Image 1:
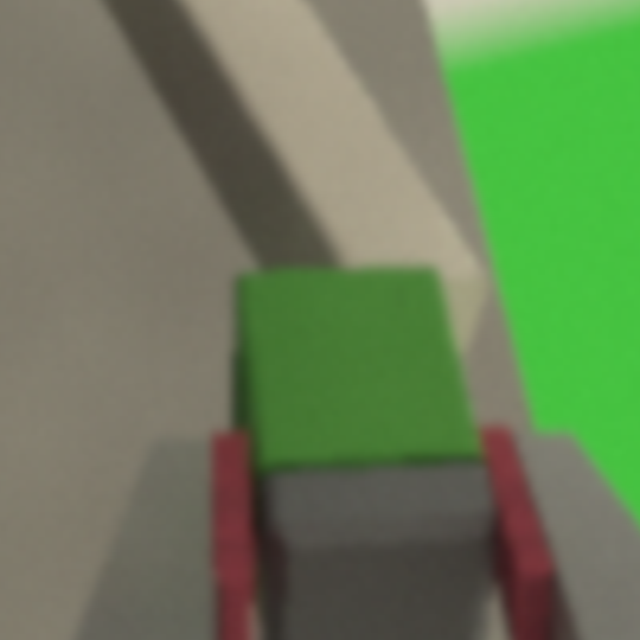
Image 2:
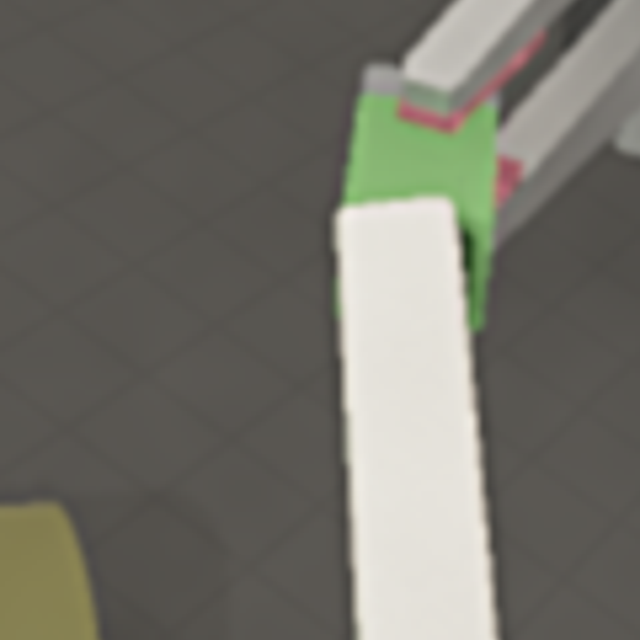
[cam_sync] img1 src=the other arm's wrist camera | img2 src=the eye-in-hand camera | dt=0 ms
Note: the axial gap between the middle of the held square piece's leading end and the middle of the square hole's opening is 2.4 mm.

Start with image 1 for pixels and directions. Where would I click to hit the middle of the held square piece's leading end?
(409, 337)
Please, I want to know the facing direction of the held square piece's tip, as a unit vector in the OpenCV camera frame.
[0.38, 0.64, -0.67]
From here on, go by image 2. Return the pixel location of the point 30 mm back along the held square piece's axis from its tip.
(423, 560)
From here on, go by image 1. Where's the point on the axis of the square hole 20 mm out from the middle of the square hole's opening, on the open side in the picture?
(299, 161)
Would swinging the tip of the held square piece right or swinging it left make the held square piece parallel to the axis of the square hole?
left
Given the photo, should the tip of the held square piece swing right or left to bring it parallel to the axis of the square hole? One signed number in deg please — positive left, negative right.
+16
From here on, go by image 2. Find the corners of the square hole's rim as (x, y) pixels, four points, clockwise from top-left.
(360, 220), (474, 230), (465, 319), (354, 310)
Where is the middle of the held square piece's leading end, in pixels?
(399, 237)
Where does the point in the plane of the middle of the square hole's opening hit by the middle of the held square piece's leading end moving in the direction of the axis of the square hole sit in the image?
(401, 220)
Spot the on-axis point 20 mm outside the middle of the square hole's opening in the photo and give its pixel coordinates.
(399, 423)
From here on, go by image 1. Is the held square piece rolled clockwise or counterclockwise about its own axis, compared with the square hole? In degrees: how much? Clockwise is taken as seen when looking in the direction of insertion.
counterclockwise, 10°
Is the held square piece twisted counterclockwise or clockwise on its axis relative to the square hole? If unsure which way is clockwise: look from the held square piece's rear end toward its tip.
counterclockwise
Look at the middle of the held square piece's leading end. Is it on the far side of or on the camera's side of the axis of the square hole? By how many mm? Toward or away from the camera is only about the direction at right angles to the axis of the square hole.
far side, 2 mm
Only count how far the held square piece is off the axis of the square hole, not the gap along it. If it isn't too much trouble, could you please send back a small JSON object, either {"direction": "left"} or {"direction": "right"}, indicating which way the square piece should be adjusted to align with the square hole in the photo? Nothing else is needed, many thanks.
{"direction": "left"}
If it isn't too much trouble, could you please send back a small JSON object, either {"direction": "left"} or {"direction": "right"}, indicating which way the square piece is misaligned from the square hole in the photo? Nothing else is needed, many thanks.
{"direction": "right"}
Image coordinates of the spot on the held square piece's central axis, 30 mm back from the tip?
(227, 44)
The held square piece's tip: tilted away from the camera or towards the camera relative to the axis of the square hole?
away
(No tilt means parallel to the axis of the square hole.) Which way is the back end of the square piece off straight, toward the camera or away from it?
Toward the camera, by 12°.
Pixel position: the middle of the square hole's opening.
(333, 346)
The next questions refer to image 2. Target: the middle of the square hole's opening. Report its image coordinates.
(413, 270)
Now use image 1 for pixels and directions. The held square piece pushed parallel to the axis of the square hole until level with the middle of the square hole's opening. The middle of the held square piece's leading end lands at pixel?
(414, 361)
